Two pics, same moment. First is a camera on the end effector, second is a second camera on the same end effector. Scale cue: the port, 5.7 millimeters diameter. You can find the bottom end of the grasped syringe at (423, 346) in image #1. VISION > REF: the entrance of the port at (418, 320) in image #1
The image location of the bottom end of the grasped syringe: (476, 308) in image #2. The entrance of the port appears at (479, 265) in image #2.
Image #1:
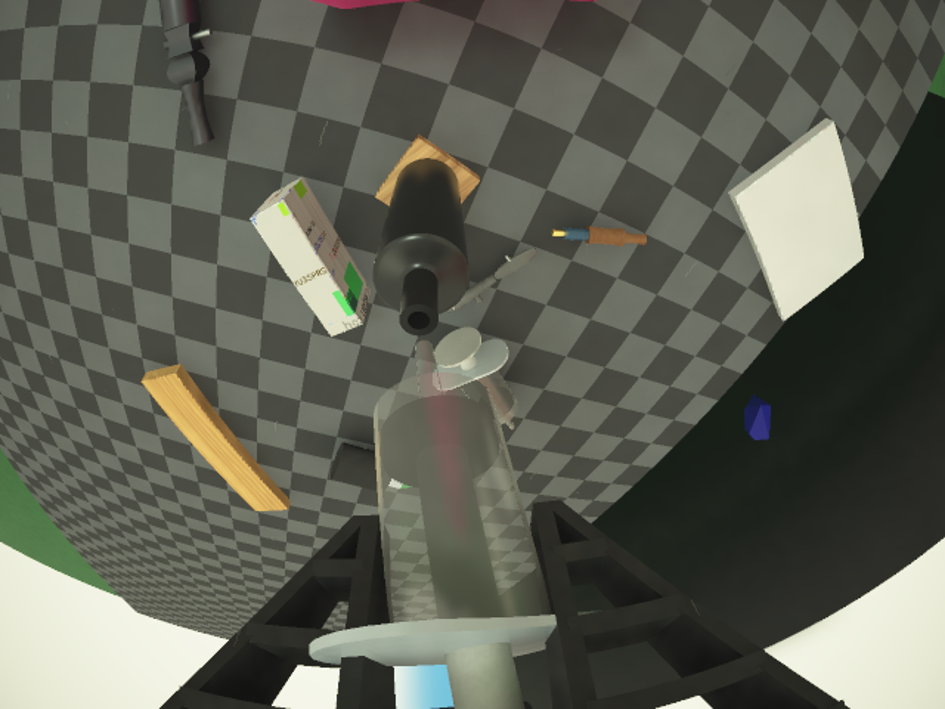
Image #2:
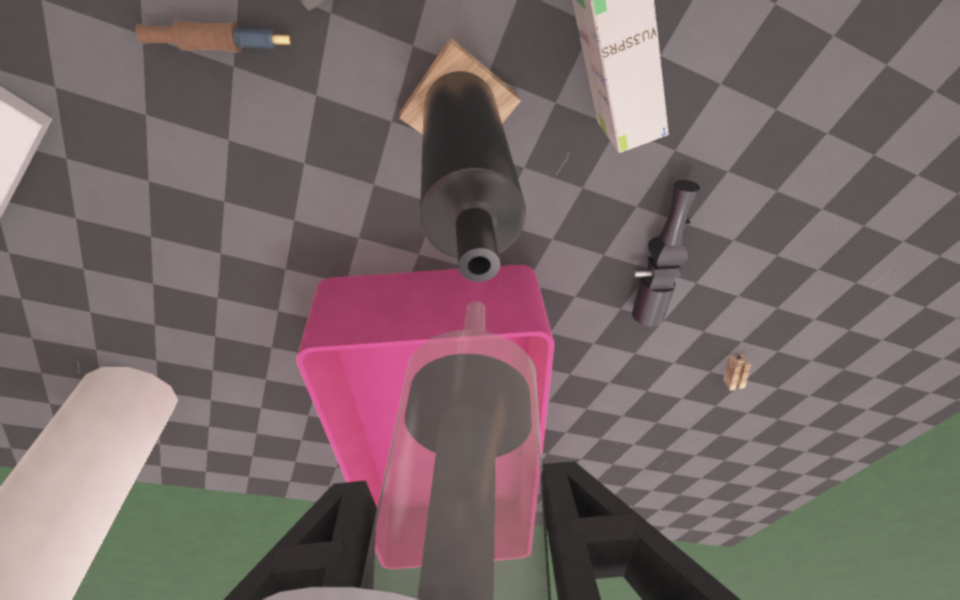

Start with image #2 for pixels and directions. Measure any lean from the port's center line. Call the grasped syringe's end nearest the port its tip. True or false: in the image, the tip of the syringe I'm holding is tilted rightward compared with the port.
True
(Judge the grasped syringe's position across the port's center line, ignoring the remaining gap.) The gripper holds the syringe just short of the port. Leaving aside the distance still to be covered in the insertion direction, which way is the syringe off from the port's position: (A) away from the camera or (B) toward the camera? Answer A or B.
A
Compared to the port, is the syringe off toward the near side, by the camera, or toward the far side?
Toward the far side, 1.7 mm.
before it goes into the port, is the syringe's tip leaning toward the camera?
no
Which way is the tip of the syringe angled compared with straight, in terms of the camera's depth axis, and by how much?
Away from the camera, 3°
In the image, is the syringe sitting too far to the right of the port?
No
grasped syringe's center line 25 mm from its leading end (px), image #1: (437, 434)
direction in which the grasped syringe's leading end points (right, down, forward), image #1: [-0.18, -0.68, 0.71]
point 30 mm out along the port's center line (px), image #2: (491, 361)
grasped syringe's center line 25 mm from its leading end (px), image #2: (469, 398)
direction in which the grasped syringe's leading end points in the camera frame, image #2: [0.05, -0.62, 0.78]
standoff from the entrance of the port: 12.8 mm
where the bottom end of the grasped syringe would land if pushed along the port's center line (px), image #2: (472, 272)
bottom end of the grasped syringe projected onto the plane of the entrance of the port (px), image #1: (424, 314)
